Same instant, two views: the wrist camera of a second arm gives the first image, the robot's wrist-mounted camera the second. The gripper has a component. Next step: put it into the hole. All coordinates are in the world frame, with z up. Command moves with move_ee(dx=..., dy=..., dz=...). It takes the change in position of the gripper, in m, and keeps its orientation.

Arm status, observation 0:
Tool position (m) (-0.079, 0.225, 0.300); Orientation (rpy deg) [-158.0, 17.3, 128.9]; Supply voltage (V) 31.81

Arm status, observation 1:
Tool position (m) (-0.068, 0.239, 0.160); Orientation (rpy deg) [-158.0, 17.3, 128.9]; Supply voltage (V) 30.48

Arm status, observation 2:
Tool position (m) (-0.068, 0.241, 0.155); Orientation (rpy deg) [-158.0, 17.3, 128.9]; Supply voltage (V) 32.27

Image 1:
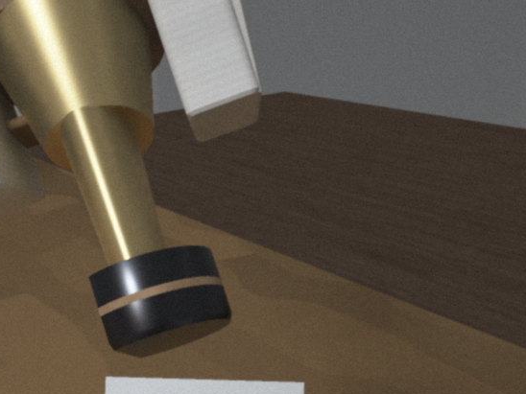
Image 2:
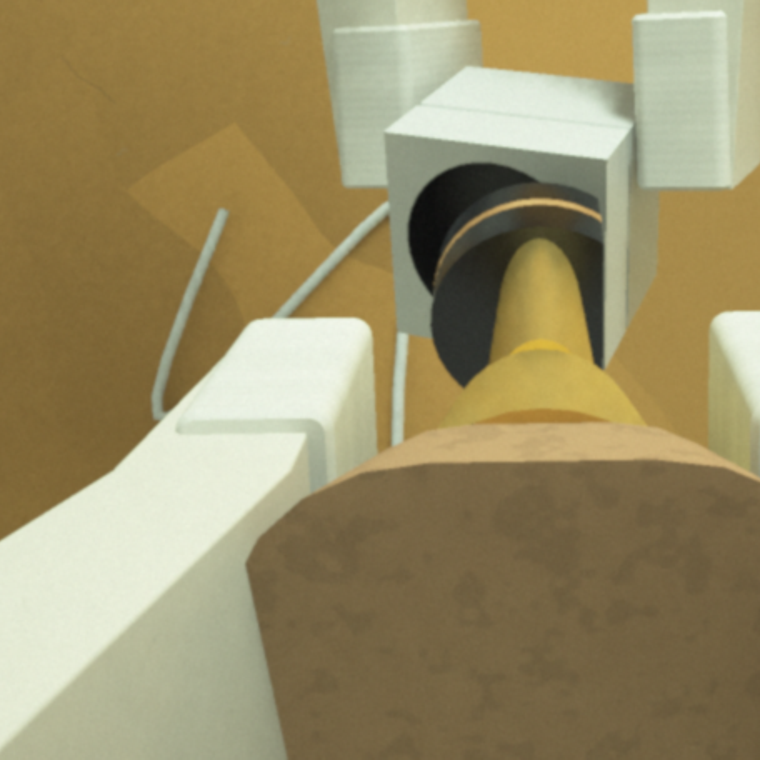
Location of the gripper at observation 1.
(-0.068, 0.239, 0.160)

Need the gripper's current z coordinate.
0.155 m
